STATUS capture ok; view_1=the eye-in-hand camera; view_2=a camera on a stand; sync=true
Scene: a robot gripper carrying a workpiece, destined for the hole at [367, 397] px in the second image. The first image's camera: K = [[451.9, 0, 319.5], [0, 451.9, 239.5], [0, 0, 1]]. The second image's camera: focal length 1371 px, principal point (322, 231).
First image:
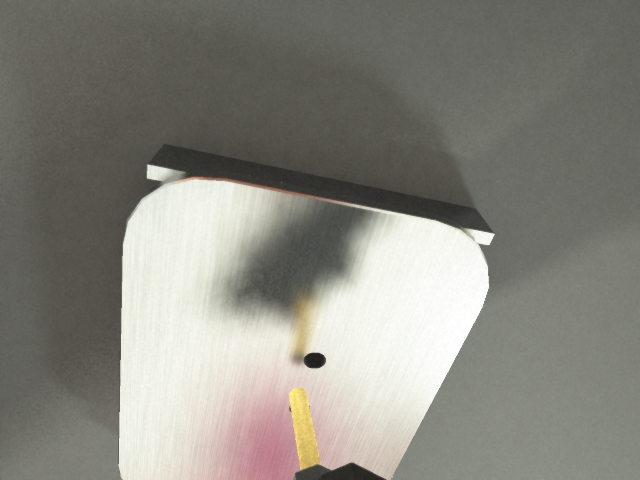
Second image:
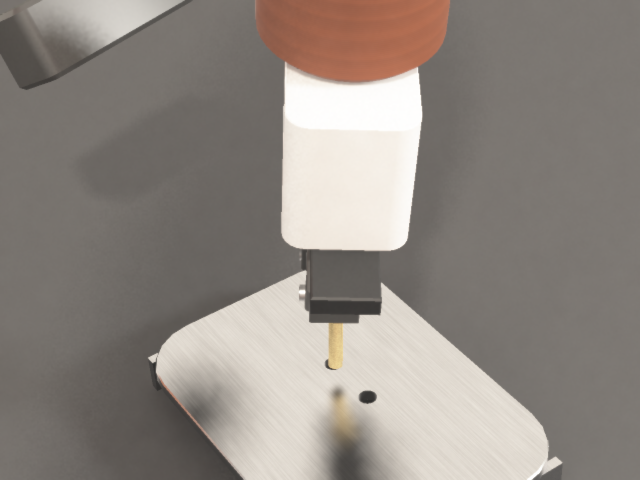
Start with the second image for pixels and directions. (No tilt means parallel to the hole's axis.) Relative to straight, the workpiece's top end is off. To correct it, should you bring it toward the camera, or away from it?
toward
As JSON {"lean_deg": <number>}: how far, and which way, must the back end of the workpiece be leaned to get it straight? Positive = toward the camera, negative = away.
{"lean_deg": 9}
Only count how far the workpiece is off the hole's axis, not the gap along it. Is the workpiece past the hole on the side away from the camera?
Yes
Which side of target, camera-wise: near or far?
Far.
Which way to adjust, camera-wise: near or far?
Near.
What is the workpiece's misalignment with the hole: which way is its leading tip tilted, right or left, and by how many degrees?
Left, 3 degrees
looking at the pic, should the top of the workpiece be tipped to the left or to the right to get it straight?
left
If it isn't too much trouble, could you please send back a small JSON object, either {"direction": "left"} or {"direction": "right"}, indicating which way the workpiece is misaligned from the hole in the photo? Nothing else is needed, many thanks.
{"direction": "left"}
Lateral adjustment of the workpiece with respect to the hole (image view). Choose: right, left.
Right
